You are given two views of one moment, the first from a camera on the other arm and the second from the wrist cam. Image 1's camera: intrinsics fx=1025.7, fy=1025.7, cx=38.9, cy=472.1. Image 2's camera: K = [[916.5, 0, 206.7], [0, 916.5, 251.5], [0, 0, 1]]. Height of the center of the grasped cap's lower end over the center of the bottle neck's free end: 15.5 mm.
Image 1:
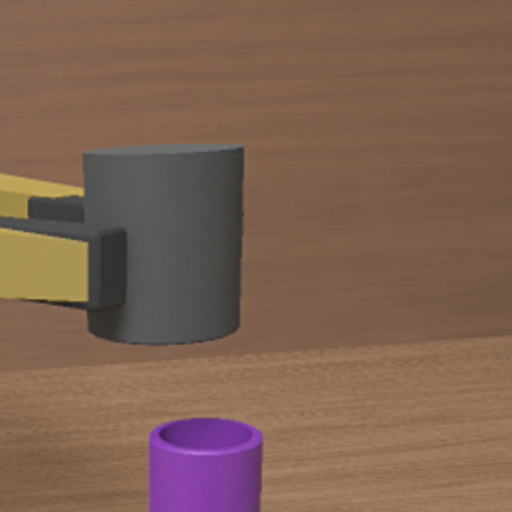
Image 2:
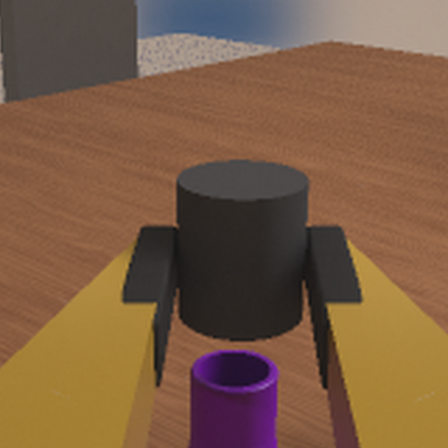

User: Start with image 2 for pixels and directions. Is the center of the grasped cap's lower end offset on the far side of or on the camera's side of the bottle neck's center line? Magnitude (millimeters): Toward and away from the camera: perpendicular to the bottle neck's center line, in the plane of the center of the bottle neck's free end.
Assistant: 7.1 mm to the camera's side

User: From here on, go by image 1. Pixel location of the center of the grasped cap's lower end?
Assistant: (162, 327)

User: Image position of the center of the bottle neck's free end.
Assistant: (205, 433)

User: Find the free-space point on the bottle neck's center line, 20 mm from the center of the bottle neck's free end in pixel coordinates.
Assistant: (207, 301)

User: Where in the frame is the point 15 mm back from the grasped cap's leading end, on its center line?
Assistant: (162, 225)

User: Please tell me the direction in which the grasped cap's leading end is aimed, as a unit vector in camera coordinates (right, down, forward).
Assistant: [0.04, 0.94, 0.35]

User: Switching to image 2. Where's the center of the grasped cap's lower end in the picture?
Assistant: (240, 313)

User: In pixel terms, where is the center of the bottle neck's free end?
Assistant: (234, 369)

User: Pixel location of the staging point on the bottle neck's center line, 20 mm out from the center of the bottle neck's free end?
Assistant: (236, 274)

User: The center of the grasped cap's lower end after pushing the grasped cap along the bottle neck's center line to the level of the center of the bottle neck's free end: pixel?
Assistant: (238, 388)

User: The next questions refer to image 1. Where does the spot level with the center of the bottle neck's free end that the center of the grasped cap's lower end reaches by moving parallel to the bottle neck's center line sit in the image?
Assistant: (163, 426)
